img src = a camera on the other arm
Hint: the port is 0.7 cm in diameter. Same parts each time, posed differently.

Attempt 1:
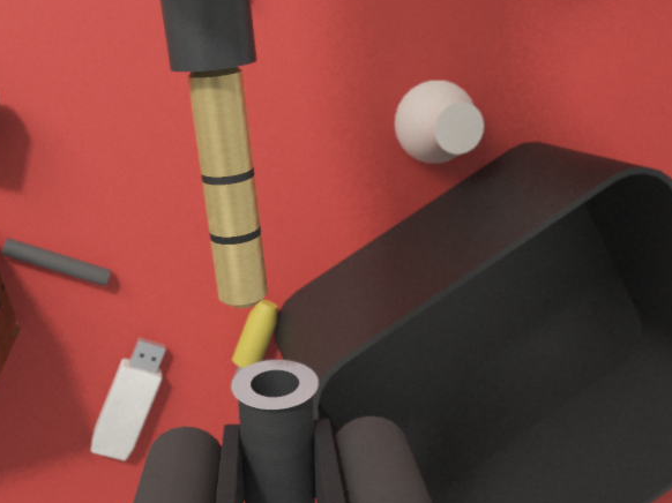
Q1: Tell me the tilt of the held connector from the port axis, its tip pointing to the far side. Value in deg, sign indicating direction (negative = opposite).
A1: 0
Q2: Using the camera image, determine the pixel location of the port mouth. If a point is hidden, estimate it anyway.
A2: (274, 383)

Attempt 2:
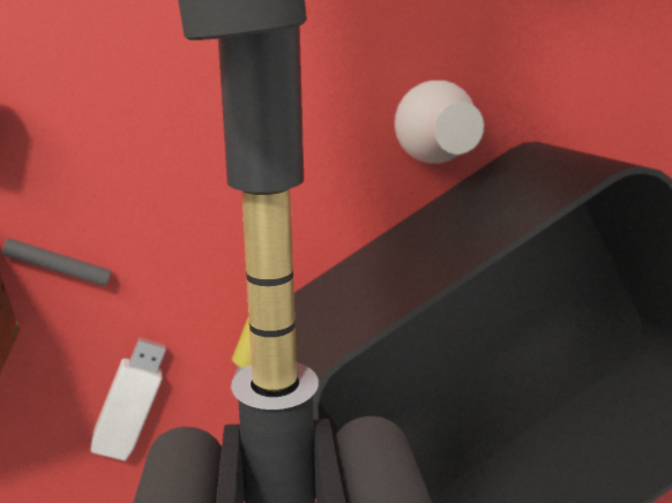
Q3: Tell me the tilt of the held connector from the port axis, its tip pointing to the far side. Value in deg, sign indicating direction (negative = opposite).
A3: 0
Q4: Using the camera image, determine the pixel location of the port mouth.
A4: (274, 383)

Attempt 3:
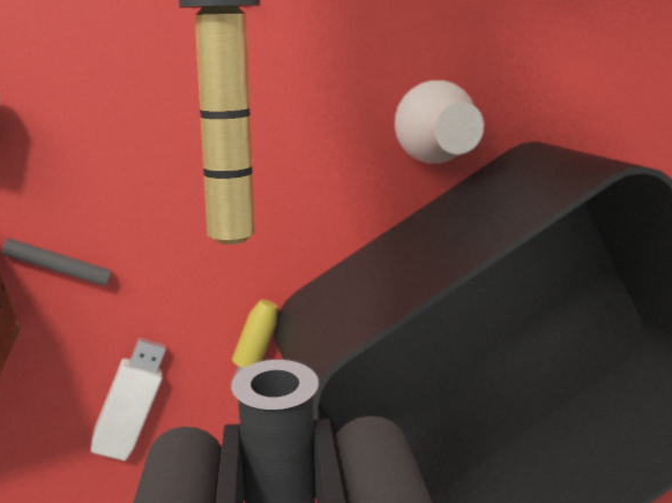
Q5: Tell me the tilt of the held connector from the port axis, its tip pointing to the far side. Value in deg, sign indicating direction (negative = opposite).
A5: -4
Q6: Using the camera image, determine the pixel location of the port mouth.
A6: (274, 383)

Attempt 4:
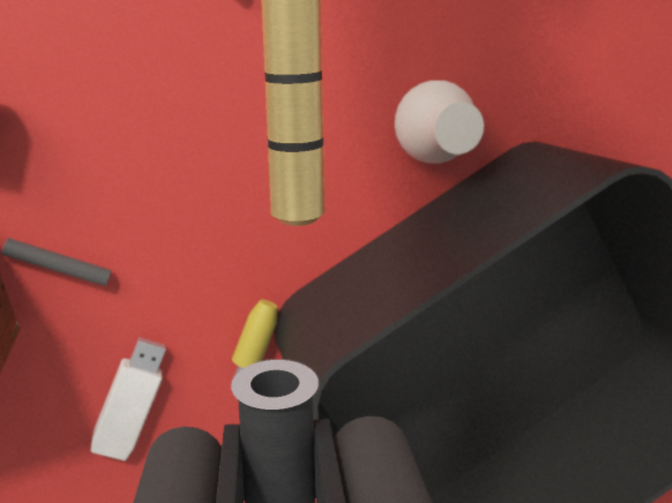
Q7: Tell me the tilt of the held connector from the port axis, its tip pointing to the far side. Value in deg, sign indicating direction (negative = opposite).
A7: 0
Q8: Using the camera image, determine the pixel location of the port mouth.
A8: (274, 383)

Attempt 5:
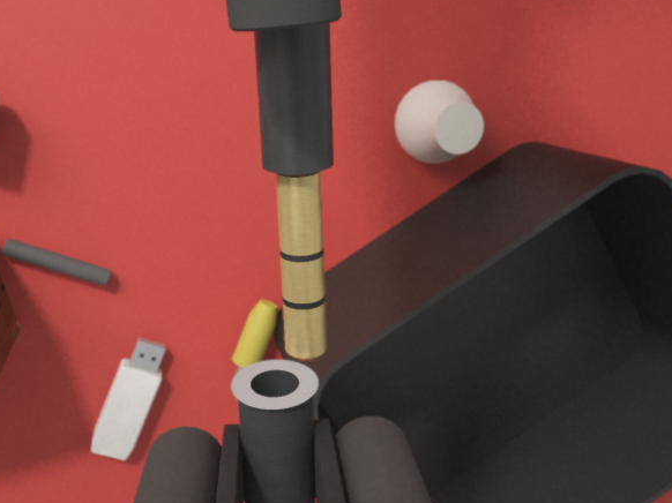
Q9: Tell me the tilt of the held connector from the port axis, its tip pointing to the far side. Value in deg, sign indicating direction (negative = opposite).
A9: 1
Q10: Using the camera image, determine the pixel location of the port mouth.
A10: (274, 383)
